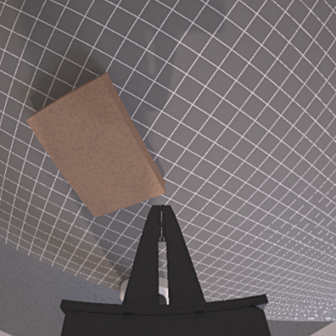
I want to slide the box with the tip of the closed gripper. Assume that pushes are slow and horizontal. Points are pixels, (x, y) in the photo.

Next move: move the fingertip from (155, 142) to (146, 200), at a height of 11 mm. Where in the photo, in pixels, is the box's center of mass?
(98, 152)

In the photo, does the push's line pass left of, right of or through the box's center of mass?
Right of it

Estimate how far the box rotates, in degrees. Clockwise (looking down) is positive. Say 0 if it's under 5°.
19
